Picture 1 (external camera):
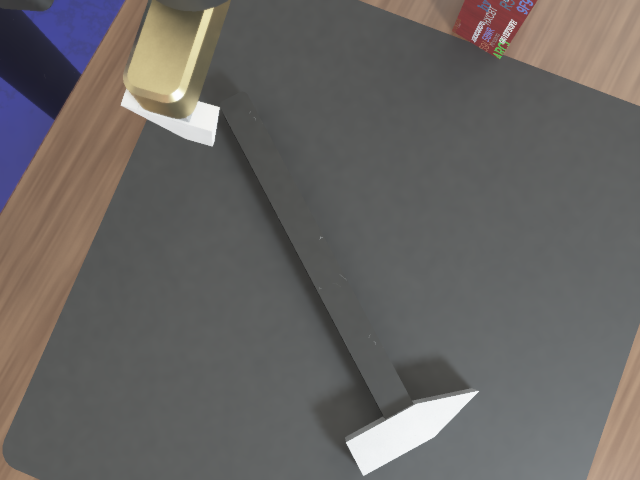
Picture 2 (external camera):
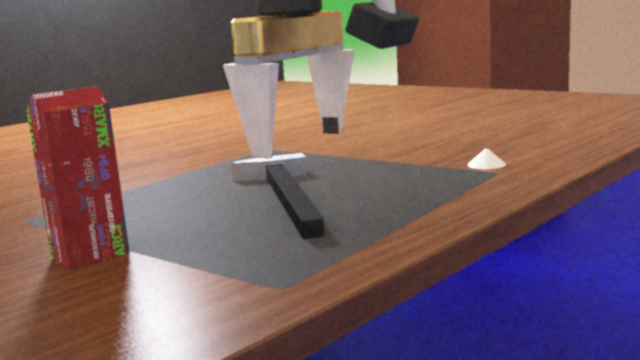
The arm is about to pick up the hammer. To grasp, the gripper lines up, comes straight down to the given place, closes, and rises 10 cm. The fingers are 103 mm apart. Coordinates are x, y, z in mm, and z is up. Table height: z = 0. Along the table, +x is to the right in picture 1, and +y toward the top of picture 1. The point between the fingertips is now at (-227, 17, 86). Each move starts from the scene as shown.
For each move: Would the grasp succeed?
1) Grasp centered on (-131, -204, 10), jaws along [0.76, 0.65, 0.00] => Yes
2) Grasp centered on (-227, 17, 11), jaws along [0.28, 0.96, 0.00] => No
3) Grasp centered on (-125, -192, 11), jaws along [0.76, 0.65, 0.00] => Yes
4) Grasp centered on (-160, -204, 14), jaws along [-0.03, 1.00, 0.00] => No
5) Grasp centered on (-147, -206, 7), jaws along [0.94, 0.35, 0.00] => No
